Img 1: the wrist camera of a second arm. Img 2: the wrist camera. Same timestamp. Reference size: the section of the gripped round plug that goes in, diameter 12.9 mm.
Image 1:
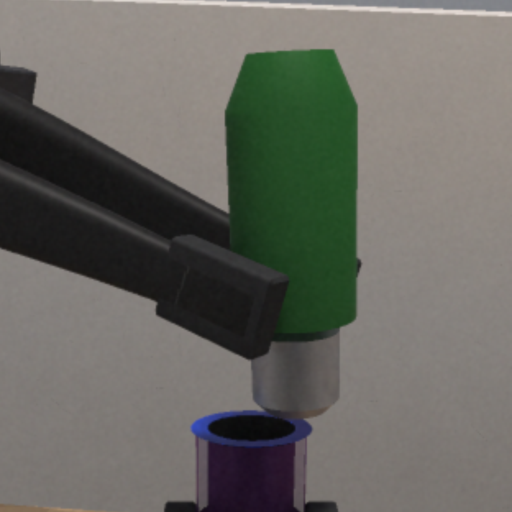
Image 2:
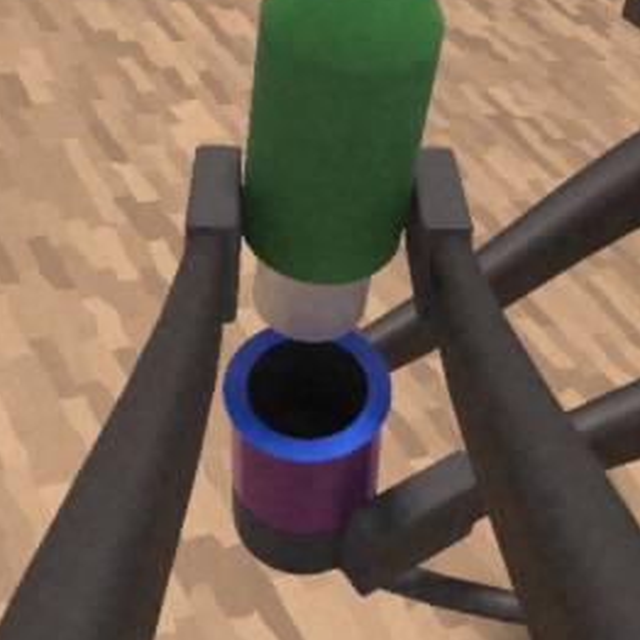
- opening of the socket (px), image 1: (251, 427)
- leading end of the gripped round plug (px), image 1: (296, 408)
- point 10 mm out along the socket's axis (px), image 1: (252, 364)
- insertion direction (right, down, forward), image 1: [0.00, 0.96, 0.28]
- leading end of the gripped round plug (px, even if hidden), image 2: (307, 306)
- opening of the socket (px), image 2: (307, 386)
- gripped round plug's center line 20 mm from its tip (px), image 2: (327, 182)
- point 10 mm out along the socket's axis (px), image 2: (309, 328)
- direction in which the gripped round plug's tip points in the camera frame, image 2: [-0.10, 0.79, 0.60]
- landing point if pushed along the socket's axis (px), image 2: (307, 331)
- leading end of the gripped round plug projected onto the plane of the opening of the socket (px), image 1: (295, 436)
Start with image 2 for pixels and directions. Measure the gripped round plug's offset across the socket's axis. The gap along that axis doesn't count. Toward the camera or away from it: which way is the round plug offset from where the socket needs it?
Away
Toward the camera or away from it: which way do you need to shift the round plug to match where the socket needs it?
Toward
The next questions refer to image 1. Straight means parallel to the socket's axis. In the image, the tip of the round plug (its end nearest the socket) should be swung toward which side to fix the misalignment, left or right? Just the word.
left
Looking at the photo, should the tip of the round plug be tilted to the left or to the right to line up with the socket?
To the left.
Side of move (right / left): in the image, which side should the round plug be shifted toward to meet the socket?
Left
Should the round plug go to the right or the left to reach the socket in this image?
The left
